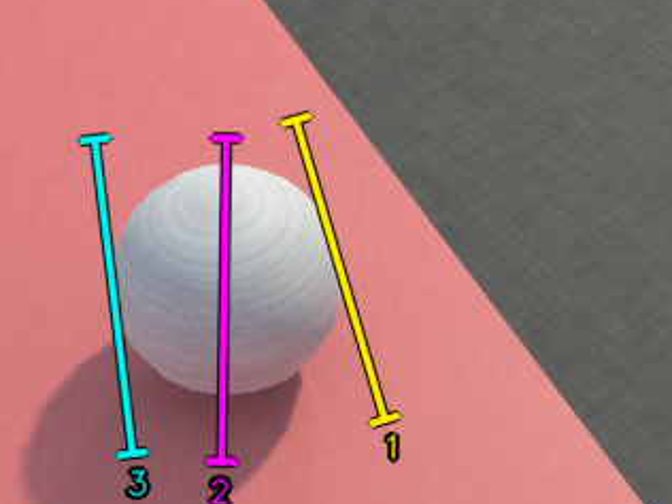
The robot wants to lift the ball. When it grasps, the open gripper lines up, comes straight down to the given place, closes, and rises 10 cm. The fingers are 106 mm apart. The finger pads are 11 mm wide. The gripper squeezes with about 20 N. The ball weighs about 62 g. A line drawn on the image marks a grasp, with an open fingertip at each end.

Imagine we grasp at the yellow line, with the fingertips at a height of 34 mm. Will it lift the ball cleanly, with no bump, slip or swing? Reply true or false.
false
